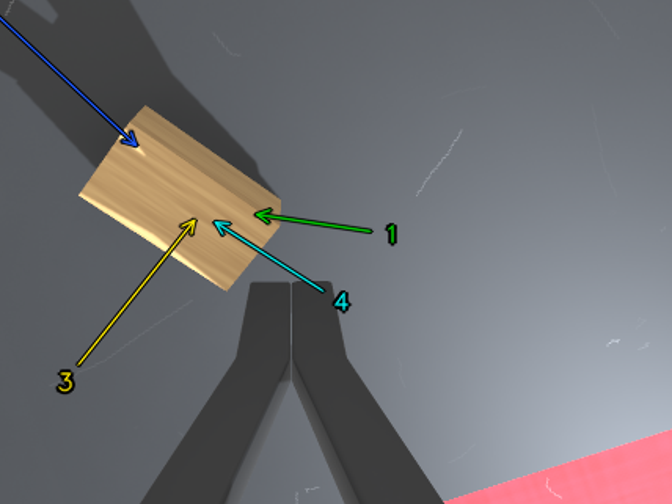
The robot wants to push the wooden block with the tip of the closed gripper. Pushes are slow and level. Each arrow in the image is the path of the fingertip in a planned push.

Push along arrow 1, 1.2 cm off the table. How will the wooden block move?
It slides along with almost no turn.
